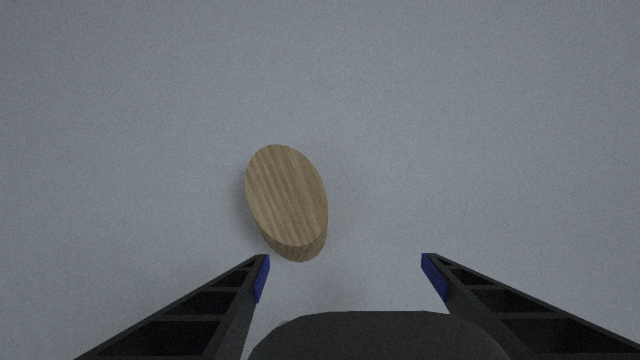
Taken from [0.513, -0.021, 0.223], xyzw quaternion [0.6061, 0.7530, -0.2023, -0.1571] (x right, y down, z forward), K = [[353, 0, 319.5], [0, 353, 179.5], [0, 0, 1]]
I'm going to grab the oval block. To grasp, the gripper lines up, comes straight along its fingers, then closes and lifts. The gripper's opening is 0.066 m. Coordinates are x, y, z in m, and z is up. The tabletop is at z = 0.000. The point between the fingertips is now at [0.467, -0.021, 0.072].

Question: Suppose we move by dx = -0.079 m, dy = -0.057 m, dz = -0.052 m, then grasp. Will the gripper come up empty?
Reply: Yes

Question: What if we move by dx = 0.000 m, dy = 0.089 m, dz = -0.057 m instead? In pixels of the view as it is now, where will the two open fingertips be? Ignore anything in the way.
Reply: [440, 326] and [560, 325]
